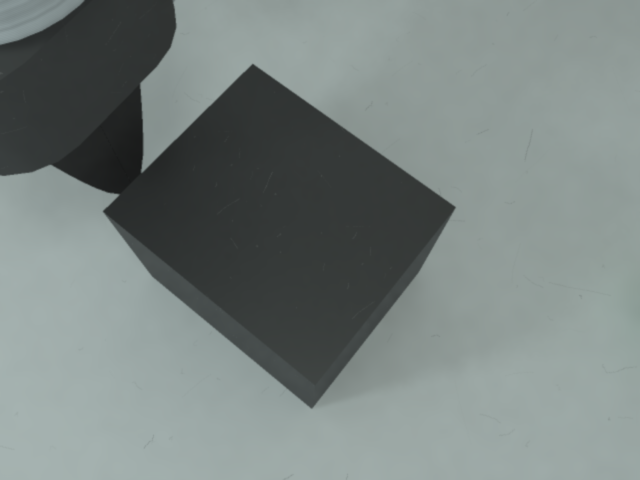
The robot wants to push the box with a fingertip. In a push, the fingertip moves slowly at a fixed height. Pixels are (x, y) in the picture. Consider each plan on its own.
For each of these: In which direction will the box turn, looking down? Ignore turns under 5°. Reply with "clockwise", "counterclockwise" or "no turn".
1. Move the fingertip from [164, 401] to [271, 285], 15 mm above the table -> no turn
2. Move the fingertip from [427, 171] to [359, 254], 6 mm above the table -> clockwise
